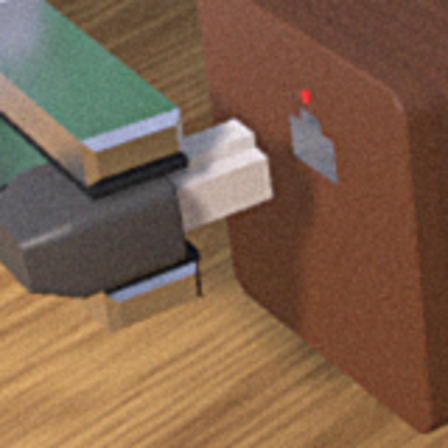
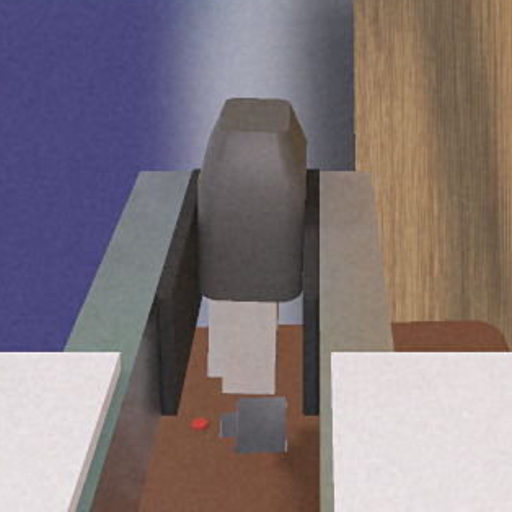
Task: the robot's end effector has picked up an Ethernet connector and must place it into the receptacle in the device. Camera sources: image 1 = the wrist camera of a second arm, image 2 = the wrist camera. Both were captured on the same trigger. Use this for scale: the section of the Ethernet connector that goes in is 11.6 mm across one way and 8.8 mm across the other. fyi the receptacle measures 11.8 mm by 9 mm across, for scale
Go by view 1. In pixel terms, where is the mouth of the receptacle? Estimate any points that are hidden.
(313, 148)

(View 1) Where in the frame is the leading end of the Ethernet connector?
(250, 159)

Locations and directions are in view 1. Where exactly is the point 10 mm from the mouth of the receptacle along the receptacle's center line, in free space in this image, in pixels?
(251, 171)

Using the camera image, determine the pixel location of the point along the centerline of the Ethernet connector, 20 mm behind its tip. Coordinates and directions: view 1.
(120, 209)

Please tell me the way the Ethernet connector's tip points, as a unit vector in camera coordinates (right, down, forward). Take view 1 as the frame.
[0.79, -0.36, 0.50]

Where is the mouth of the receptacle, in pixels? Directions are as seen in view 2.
(261, 423)

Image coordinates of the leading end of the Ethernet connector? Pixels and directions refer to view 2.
(251, 368)

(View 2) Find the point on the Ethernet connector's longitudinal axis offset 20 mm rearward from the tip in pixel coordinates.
(253, 232)

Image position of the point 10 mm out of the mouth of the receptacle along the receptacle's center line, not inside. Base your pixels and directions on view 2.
(260, 359)

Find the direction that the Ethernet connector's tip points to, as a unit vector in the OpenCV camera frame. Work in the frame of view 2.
[-0.03, 0.96, 0.27]

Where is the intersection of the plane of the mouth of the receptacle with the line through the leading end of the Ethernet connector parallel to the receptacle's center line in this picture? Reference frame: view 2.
(252, 429)

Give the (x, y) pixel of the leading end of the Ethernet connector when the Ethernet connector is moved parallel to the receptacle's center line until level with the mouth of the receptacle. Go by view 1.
(308, 138)

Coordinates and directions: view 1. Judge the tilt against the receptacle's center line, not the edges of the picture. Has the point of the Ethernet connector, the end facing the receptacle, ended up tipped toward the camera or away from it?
Toward the camera

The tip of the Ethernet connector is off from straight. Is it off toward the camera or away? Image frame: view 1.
toward

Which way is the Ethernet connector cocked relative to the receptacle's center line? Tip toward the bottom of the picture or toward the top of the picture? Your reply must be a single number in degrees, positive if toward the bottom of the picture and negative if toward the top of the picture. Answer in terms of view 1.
-1

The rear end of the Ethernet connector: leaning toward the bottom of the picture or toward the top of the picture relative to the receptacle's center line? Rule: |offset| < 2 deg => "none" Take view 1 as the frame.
none

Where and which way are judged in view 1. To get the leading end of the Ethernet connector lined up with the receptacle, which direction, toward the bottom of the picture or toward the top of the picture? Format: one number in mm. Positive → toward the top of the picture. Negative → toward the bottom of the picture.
-1.6

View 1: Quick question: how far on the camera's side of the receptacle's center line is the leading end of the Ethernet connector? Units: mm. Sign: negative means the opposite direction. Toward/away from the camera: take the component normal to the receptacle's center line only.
-0.3

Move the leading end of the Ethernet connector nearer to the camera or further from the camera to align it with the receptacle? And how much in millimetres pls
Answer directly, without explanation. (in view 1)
nearer, 0.3 mm

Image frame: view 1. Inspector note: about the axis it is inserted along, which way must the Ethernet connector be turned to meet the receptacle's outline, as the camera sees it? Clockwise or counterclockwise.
counterclockwise

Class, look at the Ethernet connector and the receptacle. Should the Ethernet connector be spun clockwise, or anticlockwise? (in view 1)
anticlockwise

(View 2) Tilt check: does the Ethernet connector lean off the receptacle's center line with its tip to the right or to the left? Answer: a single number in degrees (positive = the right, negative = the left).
-2
